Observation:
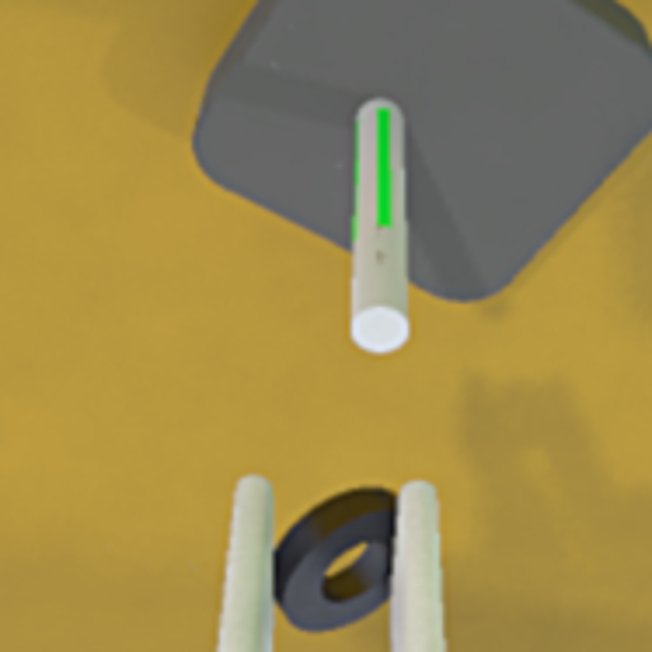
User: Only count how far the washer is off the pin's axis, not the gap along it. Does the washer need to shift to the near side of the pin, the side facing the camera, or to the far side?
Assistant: near
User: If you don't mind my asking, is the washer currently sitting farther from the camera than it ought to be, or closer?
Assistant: farther
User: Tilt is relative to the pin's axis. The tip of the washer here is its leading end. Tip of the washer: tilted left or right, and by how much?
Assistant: Left by 32°
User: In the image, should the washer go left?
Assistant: No
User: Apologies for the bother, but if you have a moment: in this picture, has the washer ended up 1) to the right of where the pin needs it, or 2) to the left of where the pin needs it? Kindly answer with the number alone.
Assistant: 2
